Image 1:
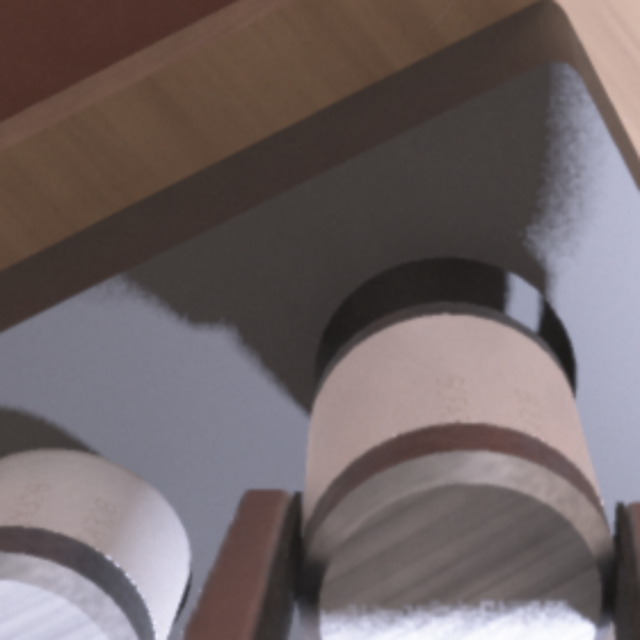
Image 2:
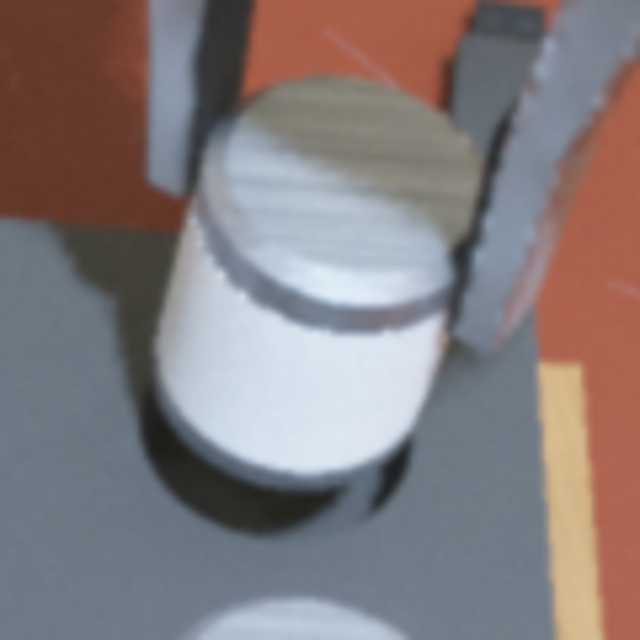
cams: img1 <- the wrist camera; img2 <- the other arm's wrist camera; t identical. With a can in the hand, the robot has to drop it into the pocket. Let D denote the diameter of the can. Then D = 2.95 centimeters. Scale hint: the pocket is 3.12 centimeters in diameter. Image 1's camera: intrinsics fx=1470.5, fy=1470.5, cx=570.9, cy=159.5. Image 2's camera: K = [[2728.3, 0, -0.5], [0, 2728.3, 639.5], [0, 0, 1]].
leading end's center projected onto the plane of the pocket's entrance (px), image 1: (445, 383)
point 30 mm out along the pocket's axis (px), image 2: (312, 250)
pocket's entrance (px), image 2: (275, 430)
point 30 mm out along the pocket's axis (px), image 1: (435, 512)
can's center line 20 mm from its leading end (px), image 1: (452, 509)
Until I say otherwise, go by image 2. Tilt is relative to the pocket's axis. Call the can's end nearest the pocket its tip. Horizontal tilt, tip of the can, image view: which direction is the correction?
Right
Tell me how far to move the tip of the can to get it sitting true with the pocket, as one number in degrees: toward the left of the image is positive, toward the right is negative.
-4°
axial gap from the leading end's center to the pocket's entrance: 8 mm
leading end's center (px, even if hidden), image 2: (281, 388)
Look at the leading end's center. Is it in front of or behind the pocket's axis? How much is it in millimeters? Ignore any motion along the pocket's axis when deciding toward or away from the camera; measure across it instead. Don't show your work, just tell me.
0 mm
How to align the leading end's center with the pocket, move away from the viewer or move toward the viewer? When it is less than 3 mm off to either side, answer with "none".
none
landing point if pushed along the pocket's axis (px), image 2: (272, 432)
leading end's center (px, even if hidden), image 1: (442, 414)
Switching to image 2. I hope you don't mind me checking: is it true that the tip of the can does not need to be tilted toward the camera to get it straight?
No
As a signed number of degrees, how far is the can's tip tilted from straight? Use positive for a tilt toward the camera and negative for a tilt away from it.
-3°
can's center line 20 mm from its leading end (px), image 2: (319, 275)
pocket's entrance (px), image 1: (446, 380)
